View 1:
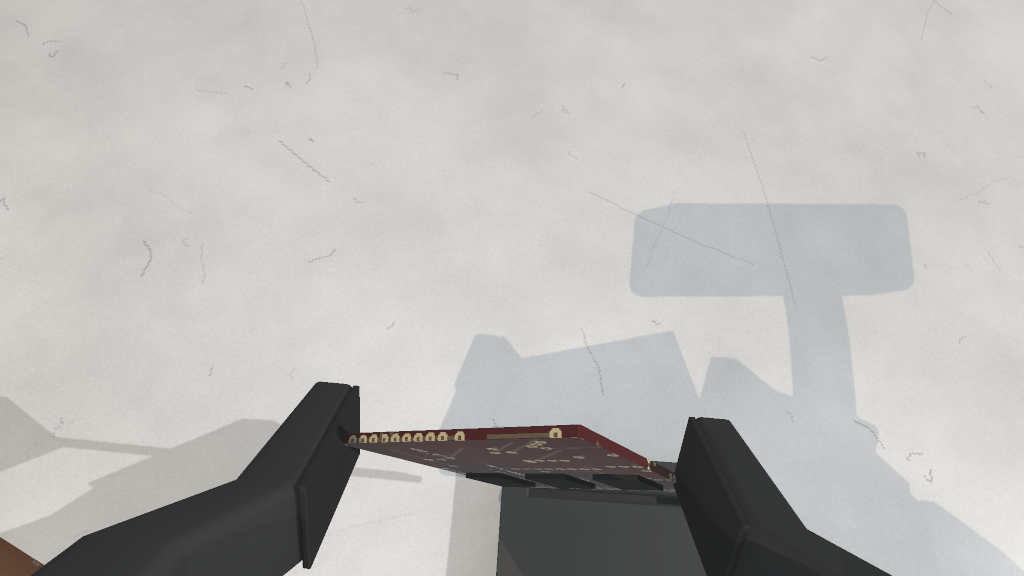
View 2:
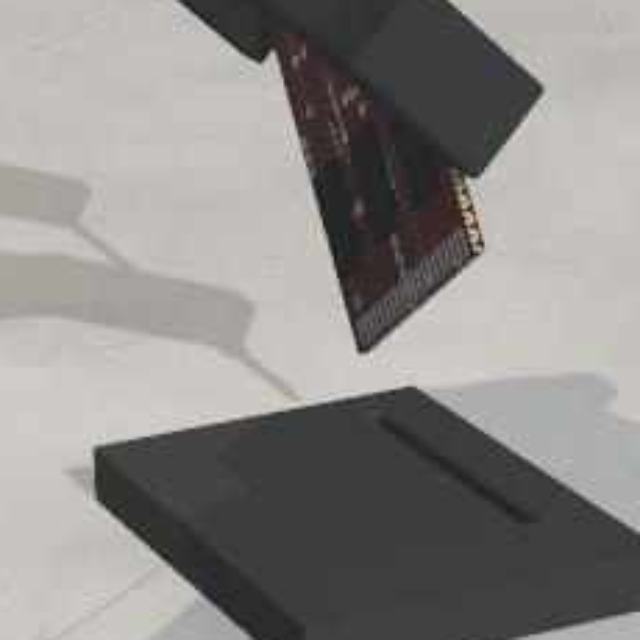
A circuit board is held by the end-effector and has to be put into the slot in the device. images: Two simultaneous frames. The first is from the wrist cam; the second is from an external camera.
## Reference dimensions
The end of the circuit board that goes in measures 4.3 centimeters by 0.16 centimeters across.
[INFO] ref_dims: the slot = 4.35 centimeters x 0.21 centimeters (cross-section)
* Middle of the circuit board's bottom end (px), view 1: [598, 485]
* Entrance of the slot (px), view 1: [613, 496]
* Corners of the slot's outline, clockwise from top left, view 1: [529, 485], [697, 497], [698, 506], [528, 494]
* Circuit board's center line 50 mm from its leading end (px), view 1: [469, 443]
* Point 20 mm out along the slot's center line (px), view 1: [634, 489]
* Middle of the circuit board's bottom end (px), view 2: [419, 305]
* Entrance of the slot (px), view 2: [449, 464]
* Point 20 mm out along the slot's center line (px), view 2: [445, 315]
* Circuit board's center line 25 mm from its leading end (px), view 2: [368, 125]
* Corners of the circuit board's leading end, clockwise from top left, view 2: [359, 354], [473, 253], [485, 251], [369, 352]
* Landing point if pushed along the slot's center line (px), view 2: [423, 444]
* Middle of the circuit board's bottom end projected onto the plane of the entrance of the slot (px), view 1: [583, 492]

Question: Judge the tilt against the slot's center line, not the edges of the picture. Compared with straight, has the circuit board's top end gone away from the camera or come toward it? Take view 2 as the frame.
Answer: Away

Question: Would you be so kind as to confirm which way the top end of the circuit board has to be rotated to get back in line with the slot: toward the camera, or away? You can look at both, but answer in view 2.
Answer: Toward

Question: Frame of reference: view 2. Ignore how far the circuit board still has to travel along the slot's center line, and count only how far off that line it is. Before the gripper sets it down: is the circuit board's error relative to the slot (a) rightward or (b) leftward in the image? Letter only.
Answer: b

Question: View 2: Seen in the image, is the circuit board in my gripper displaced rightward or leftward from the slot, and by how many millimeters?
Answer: Leftward, 3.3 mm

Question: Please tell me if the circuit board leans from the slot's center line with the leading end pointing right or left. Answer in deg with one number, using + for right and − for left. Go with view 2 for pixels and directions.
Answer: +14

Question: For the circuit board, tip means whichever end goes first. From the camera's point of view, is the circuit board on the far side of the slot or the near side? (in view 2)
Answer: The far side

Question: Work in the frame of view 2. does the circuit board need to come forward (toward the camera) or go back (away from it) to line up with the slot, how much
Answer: forward, 7.2 mm

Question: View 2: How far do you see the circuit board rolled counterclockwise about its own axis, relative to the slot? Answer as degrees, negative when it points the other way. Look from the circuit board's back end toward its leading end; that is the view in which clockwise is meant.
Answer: -1

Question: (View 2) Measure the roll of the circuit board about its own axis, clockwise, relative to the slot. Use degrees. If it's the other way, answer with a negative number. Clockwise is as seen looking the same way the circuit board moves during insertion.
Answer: +1
